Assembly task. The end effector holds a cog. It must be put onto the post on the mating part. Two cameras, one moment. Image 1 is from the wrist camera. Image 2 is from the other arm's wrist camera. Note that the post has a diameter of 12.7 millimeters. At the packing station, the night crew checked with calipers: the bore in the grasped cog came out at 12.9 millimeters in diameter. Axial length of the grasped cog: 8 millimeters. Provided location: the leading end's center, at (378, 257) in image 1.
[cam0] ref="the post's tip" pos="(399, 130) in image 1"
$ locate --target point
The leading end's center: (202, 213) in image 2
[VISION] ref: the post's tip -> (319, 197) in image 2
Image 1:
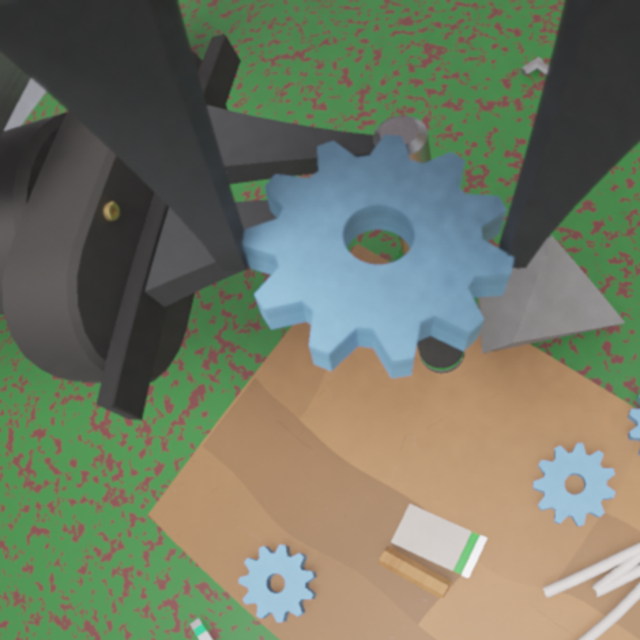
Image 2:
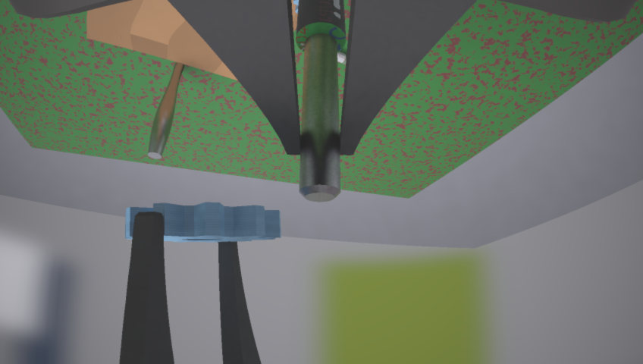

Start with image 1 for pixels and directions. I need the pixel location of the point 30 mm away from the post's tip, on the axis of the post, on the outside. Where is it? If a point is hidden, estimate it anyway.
(377, 31)
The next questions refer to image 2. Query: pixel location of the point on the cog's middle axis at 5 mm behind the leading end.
(202, 229)
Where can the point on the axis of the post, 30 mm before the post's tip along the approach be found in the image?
(319, 297)
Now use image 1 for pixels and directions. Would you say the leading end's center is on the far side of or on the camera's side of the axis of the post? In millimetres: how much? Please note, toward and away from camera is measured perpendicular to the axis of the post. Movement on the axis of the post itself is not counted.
35 mm to the camera's side
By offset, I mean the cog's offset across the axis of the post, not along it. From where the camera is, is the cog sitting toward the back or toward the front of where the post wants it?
front
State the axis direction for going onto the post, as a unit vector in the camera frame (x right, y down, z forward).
[0.17, 0.38, 0.91]
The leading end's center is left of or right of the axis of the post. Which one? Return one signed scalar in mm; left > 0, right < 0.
+11
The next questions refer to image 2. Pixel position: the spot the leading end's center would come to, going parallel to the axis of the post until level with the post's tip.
(204, 196)
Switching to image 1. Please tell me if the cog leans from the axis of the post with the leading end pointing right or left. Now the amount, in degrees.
10 degrees left
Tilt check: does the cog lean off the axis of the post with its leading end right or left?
Left
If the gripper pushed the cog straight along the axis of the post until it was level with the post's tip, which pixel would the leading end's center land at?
(383, 271)
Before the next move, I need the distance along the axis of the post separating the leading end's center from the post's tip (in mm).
6
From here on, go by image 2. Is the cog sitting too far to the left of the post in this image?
Yes
